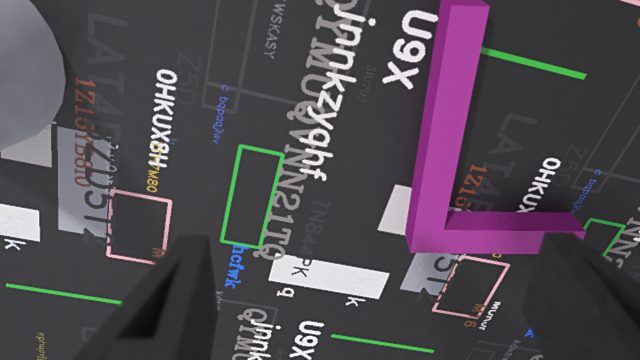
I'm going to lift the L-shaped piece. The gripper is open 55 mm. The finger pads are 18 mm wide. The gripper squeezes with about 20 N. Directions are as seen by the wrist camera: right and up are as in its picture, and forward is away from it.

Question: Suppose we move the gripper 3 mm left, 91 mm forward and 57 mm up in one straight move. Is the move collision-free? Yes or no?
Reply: Yes

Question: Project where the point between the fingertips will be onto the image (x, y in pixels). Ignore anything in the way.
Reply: (337, 64)

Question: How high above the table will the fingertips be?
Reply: 32 mm

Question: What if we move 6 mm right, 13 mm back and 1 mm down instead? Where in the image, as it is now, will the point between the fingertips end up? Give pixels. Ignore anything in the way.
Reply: (427, 296)

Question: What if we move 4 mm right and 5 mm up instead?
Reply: (397, 246)
